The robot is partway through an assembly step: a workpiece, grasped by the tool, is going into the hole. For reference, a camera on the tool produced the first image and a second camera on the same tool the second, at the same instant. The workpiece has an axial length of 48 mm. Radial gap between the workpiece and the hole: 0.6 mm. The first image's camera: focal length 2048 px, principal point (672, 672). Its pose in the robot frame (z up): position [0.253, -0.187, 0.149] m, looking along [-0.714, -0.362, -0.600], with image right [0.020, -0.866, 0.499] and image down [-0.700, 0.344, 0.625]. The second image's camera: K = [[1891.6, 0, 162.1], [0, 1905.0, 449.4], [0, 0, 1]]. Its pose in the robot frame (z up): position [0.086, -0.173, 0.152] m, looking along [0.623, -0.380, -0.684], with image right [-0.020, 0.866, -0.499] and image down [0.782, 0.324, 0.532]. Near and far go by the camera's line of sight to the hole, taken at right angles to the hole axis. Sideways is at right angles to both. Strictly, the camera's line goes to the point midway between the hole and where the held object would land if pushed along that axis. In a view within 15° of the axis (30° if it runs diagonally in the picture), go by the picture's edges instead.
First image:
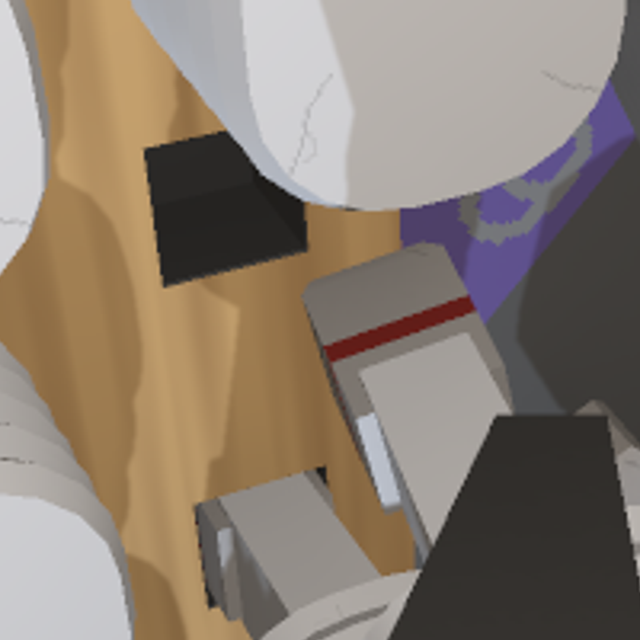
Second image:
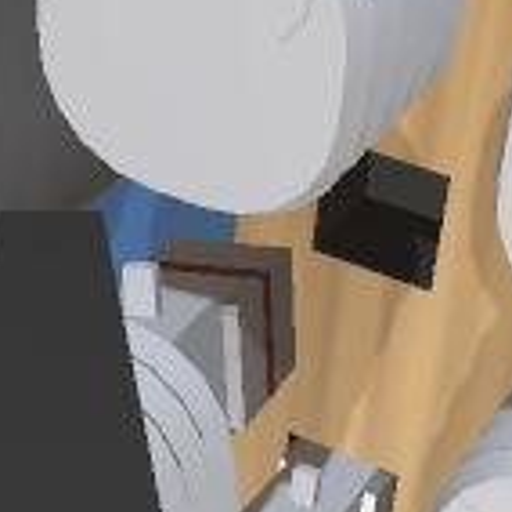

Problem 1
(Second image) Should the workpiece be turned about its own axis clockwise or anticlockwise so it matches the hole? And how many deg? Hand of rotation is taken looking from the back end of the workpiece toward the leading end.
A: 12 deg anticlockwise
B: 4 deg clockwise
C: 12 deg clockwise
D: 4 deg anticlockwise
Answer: C

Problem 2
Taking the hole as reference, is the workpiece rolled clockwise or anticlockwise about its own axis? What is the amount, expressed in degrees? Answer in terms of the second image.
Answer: 12 deg anticlockwise

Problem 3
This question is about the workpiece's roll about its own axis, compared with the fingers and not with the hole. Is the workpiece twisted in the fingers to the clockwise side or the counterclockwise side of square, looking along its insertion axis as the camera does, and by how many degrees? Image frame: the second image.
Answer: the counterclockwise side, 10 degrees

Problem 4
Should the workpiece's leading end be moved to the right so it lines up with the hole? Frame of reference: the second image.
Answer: Yes

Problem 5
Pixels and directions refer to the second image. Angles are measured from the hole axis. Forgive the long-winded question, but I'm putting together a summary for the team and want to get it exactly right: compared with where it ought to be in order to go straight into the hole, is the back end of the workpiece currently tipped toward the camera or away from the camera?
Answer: Toward

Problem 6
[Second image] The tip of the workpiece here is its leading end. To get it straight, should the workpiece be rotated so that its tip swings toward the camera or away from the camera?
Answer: Toward the camera
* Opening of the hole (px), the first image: (229, 202)
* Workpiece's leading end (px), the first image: (377, 302)
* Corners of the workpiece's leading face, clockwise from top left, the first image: (309, 281), (422, 241), (441, 323), (334, 361)
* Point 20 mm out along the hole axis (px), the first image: (341, 349)
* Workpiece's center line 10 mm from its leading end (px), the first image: (425, 404)
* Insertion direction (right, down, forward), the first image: [-0.50, -0.63, 0.60]
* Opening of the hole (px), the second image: (378, 214)
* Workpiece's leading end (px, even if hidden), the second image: (243, 292)
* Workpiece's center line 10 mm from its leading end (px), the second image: (196, 342)
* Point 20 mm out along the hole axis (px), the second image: (270, 331)
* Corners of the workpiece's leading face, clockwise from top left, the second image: (194, 241), (288, 249), (292, 343), (200, 334)
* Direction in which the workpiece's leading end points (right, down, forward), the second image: [0.39, -0.44, 0.81]
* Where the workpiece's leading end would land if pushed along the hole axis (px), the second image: (333, 201)
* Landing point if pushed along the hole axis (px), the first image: (284, 186)

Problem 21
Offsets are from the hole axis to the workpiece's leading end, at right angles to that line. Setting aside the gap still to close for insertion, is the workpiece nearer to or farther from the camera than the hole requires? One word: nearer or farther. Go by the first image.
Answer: farther

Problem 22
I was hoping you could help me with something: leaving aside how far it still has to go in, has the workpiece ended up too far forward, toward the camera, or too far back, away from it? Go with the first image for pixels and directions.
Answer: back

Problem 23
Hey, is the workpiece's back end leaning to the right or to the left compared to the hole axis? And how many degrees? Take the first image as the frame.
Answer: 10 deg left

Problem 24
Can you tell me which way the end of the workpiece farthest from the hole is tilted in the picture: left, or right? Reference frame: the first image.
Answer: Left
